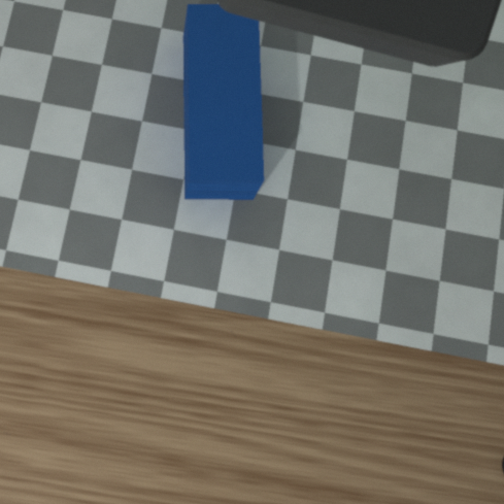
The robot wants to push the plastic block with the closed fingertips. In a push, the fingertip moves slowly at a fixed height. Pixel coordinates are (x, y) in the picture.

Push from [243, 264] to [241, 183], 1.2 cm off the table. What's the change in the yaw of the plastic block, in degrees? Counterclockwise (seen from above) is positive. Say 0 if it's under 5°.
0
